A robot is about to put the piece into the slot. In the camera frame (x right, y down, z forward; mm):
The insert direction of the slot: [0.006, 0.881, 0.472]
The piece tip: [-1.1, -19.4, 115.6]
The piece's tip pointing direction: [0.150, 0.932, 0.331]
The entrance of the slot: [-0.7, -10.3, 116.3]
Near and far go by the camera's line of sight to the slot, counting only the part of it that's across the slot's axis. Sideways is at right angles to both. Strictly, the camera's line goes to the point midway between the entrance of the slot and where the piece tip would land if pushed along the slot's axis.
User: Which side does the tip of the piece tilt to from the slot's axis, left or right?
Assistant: Right
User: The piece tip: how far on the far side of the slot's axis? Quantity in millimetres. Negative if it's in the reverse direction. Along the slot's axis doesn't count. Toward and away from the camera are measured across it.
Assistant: 4
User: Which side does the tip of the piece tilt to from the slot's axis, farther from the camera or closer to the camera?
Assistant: Closer
